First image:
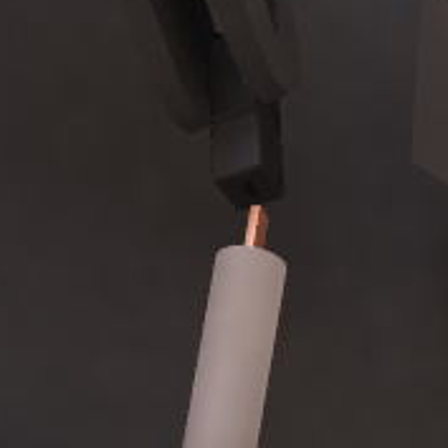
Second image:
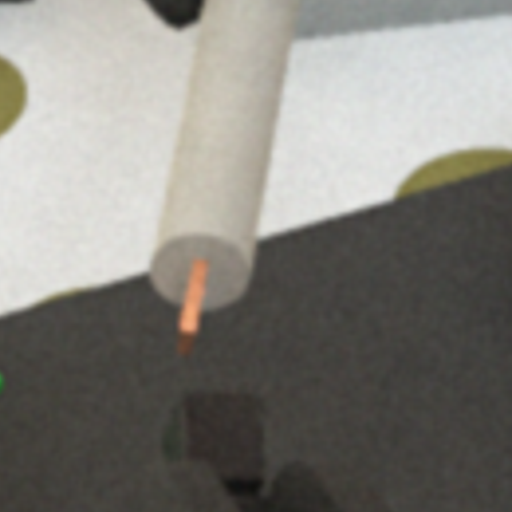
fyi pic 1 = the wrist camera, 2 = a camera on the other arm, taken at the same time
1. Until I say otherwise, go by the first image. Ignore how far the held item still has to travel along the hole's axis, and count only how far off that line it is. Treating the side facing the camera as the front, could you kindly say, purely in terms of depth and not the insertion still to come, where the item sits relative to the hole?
In front of it
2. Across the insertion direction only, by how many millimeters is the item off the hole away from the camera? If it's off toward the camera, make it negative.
-3.8 mm
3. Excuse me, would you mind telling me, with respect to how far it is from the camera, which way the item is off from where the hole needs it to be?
Too near the camera
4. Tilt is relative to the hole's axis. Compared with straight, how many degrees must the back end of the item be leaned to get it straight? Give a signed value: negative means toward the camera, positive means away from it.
-5°
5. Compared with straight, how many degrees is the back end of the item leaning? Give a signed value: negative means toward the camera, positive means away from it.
+5°
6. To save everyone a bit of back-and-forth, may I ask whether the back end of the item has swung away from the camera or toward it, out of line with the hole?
Away
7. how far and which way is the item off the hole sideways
1.3 mm right
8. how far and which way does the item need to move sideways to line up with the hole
1.3 mm left
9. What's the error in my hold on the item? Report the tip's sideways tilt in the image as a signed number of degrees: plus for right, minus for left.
11°
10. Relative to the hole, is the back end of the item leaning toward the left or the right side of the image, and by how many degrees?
Toward the left side, 11 degrees
